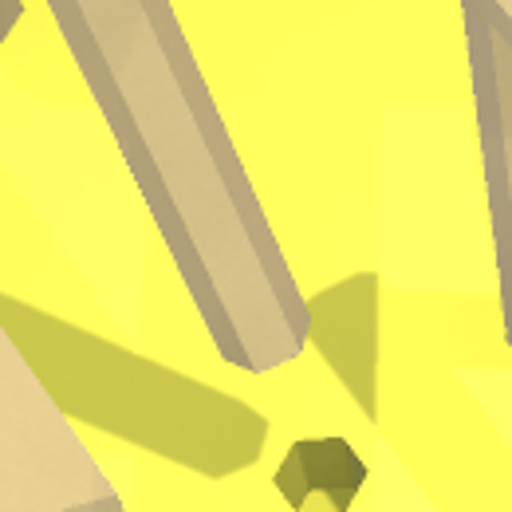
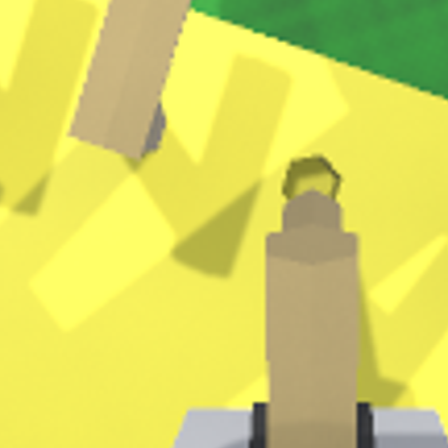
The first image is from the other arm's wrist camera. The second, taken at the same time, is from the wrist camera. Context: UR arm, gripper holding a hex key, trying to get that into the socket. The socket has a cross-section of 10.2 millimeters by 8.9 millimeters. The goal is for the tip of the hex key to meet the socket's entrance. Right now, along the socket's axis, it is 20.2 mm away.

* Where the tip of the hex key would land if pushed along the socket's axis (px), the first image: x=297, y=440
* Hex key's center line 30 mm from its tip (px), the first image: x=158, y=108
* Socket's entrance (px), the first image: x=320, y=475
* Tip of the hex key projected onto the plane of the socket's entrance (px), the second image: x=300, y=213

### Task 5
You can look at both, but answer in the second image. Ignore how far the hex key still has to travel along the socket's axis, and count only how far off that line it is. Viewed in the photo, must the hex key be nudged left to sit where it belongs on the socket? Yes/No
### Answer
No

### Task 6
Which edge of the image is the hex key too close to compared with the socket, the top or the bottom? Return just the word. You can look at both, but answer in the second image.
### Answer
bottom

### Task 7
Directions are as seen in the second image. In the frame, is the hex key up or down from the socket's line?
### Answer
It's down from the line in the frame.
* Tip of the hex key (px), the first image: x=269, y=343
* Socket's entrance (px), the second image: x=311, y=184
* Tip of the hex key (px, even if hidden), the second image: x=312, y=217
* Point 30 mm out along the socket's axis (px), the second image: x=331, y=186

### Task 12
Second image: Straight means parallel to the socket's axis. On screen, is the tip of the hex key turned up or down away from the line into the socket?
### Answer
up

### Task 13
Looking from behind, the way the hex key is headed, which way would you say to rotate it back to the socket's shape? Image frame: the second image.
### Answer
Clockwise.

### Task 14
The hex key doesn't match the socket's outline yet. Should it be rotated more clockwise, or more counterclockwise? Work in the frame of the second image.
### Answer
It should be rotated more clockwise.
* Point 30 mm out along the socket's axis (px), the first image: x=279, y=328

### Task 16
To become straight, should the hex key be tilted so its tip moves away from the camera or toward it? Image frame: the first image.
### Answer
It should be tilted so its tip moves away from the camera.
